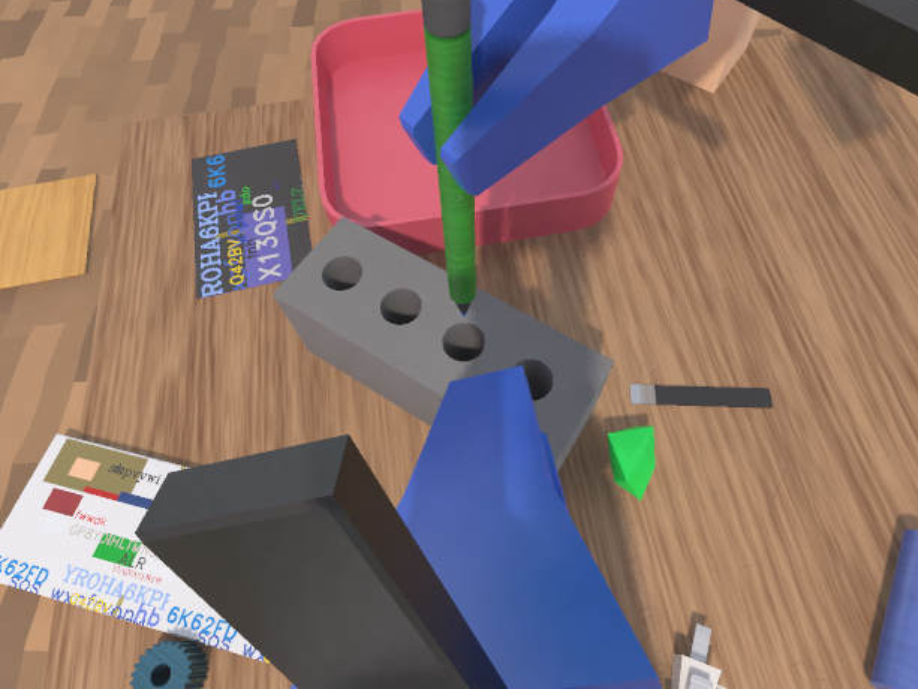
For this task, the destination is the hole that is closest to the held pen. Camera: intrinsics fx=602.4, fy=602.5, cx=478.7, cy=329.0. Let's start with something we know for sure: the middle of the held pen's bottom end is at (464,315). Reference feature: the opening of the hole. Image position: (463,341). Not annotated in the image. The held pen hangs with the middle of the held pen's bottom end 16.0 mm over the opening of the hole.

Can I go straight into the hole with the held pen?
Yes. It's lined up and straight, so push it straight in.
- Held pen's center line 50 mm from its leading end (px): (458,217)
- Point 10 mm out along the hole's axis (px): (462,328)
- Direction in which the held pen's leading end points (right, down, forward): [0.01, 0.47, 0.88]
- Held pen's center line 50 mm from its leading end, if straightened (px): (454,219)
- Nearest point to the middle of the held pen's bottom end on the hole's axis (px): (461,319)
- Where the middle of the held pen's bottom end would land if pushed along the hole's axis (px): (466,338)
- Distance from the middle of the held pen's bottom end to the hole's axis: 1.6 mm
